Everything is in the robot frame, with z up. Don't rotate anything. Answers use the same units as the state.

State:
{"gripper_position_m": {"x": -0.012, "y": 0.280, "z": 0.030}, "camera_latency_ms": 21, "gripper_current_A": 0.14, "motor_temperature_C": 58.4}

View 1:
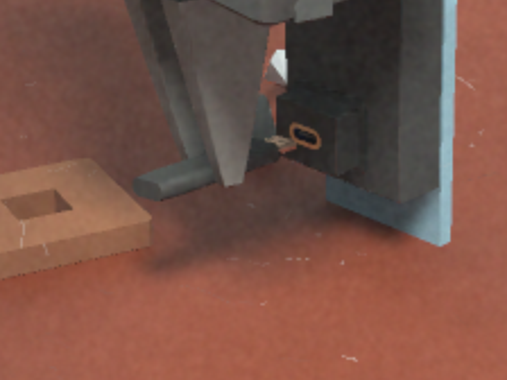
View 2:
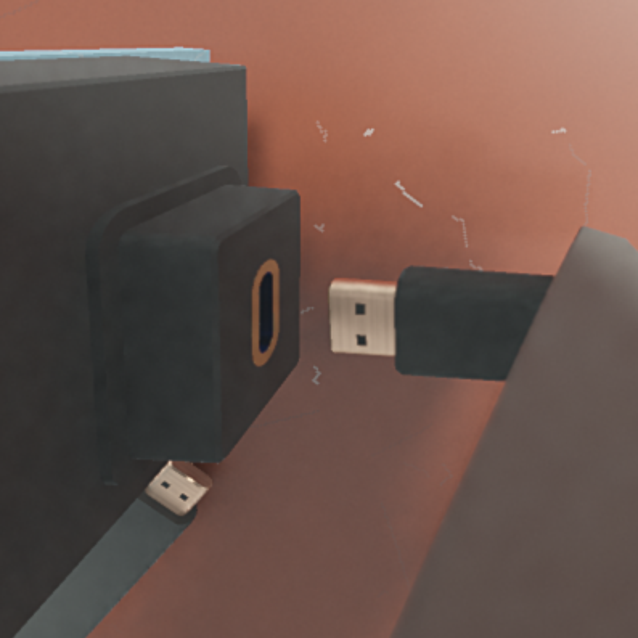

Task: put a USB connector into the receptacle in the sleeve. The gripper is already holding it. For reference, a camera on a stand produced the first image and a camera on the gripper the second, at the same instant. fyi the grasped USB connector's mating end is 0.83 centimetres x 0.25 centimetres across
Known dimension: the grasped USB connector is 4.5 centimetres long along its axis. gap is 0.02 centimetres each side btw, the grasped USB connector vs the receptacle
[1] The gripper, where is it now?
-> {"x": -0.012, "y": 0.280, "z": 0.030}
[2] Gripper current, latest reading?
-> 0.14 A
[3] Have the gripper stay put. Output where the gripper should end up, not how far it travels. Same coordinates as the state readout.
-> {"x": -0.012, "y": 0.280, "z": 0.030}
